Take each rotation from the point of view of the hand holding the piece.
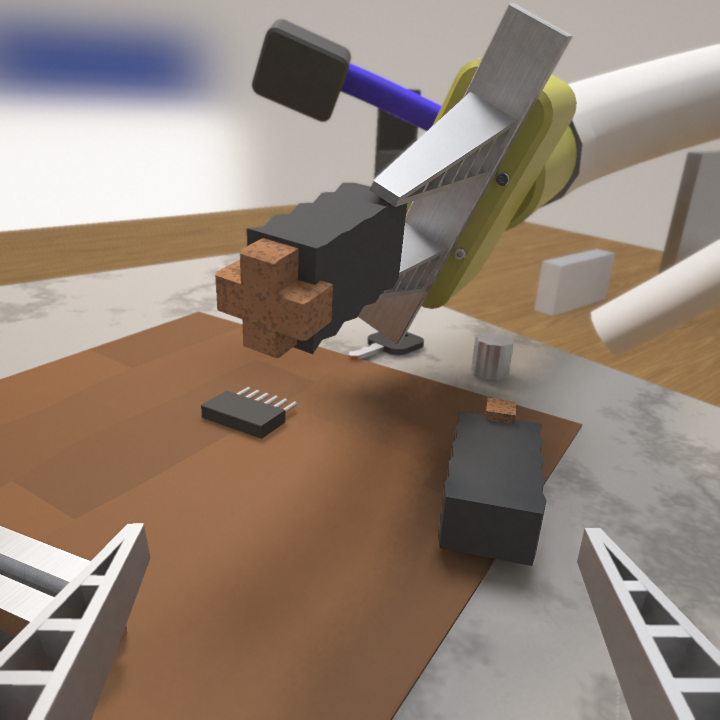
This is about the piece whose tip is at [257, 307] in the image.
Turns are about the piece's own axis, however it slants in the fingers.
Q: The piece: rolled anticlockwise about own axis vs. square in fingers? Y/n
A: no

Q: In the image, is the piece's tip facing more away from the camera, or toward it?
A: toward
